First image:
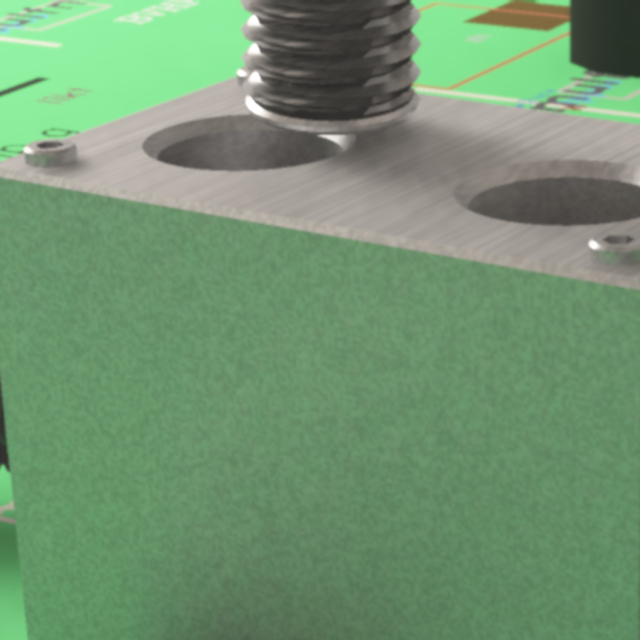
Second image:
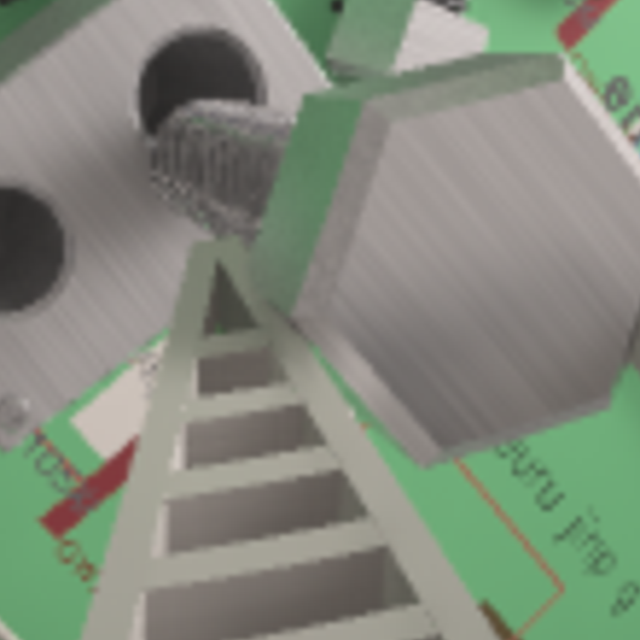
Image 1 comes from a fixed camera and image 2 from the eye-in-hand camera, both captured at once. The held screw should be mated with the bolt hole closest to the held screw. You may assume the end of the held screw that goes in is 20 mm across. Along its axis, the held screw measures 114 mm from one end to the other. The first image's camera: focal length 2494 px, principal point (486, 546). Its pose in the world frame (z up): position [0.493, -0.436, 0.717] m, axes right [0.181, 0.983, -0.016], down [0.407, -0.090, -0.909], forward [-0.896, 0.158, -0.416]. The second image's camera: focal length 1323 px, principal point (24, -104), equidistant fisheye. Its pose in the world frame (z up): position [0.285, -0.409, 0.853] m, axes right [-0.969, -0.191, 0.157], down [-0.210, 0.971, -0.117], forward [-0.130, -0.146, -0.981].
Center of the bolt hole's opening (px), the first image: (249, 141)
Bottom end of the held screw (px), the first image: (332, 108)
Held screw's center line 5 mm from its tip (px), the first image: (331, 64)
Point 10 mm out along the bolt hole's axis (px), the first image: (244, 52)
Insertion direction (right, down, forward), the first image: [0.02, 0.91, 0.42]
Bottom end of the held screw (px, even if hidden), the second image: (207, 159)
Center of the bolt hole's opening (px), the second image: (199, 97)
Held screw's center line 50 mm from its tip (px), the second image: (291, 190)
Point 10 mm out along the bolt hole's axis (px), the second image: (217, 99)
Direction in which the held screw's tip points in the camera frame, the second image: [-0.08, 0.11, 0.99]
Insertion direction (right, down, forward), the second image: [-0.16, 0.12, 0.98]
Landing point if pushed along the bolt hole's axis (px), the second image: (202, 158)
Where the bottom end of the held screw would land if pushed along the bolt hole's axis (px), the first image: (333, 130)
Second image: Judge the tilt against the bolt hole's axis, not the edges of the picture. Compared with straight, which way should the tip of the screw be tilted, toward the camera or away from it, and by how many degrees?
Toward the camera, 4°
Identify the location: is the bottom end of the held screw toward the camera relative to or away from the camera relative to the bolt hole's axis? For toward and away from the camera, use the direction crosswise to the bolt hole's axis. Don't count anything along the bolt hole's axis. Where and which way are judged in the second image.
Away
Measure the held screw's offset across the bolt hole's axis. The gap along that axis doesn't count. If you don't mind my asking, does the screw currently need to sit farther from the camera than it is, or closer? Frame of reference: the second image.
closer
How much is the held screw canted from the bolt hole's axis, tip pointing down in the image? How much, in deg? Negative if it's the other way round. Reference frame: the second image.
-1
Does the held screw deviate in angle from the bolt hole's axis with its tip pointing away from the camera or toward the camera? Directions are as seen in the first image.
Away
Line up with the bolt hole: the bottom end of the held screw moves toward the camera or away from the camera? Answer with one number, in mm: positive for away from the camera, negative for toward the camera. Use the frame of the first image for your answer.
-3.4
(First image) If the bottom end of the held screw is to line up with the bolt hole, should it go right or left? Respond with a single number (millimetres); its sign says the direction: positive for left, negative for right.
9.4
